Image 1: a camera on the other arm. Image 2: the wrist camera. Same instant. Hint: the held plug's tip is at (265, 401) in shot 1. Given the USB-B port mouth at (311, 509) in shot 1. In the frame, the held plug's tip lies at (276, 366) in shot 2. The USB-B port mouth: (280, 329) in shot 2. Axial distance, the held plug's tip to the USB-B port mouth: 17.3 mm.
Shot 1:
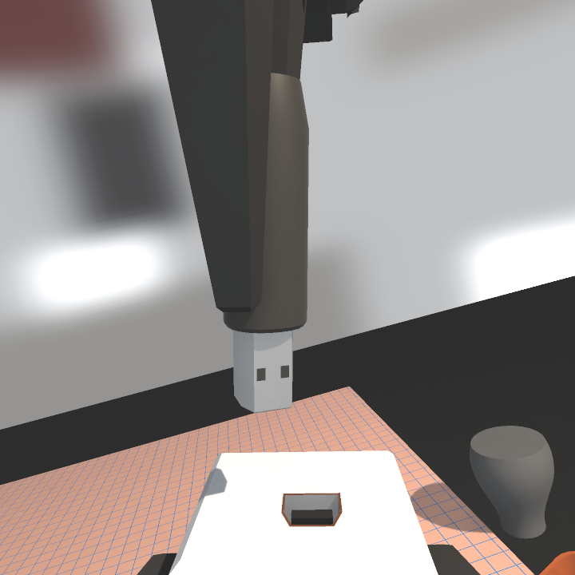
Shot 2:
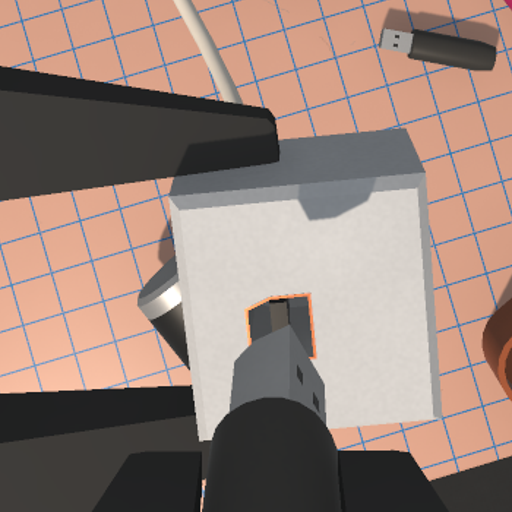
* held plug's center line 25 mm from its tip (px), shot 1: (265, 234)
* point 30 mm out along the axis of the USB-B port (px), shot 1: (306, 317)
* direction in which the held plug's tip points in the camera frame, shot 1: [-0.01, 0.99, 0.15]
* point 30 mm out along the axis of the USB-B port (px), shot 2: (283, 511)
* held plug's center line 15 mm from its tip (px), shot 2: (273, 474)
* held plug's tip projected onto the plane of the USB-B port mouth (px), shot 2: (275, 282)
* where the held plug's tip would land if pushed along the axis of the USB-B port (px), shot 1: (269, 509)
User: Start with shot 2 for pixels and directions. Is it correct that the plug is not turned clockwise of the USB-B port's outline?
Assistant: Yes
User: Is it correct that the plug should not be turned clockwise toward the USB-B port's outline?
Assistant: No
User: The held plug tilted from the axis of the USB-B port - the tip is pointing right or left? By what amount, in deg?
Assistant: right, 2°
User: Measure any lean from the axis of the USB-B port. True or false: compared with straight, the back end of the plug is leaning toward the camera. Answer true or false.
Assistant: false
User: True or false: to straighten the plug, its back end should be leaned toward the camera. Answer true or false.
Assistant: true
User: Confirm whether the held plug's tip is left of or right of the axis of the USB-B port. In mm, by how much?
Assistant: left, 0.5 mm
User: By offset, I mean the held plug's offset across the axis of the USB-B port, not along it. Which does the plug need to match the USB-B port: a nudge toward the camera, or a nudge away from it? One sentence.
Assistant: It needs a nudge away from the camera.
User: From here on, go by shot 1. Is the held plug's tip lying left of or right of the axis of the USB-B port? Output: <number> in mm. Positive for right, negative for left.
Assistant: -6.5
